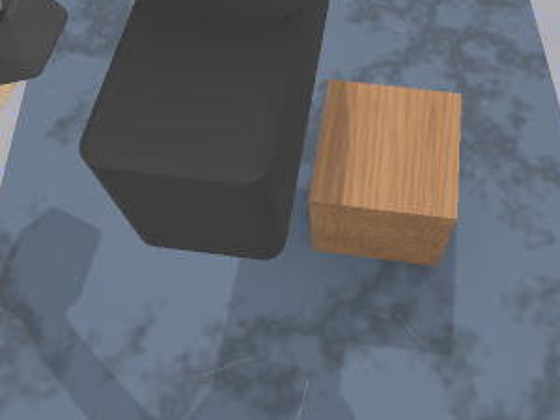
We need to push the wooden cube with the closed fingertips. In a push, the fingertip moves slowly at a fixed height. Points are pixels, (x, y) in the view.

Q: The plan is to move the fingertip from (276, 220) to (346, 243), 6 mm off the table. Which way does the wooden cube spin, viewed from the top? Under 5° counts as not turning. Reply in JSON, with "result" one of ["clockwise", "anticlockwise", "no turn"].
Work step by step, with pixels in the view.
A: In the view, it goes mostly right.
The center of mass is at (384, 175). Projected to the push's height, it's at (381, 195).
The push's line passes below the center of mass.
Pushing right, below the center of mass, turns it counterclockwise.
Answer: {"result": "anticlockwise"}
